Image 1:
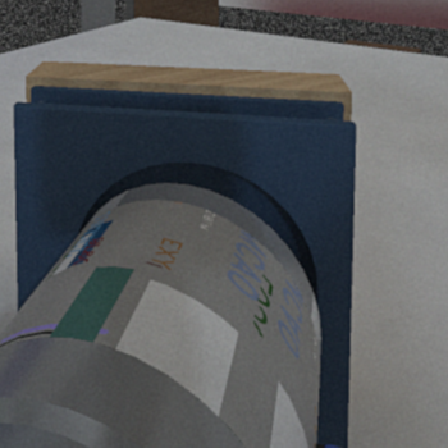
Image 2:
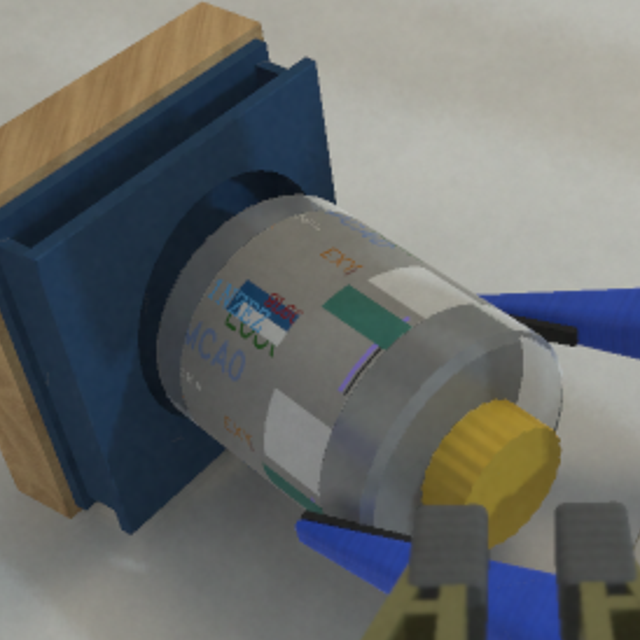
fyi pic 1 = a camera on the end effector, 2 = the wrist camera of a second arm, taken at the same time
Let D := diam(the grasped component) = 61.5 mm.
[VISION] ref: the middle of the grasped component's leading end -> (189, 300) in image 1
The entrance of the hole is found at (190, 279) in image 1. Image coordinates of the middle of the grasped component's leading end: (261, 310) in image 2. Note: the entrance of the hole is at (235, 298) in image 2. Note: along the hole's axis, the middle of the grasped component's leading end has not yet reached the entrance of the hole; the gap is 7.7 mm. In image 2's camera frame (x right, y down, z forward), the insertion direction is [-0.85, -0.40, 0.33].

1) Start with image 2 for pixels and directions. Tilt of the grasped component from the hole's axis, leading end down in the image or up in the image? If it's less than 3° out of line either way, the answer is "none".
up
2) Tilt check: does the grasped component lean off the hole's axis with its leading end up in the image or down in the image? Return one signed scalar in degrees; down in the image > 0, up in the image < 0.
-9
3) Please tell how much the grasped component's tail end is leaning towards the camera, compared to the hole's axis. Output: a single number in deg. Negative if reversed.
6
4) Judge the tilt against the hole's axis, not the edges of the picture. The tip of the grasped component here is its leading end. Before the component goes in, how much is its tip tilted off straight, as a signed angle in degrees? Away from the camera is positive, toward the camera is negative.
+6°
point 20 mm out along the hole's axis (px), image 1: (186, 334)
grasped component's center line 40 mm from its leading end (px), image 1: (138, 434)
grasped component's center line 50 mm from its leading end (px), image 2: (404, 412)
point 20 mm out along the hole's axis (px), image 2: (301, 328)
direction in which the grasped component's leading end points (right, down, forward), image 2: [-0.74, -0.51, 0.43]
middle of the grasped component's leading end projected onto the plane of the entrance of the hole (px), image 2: (236, 299)
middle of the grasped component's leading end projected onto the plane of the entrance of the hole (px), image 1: (191, 281)
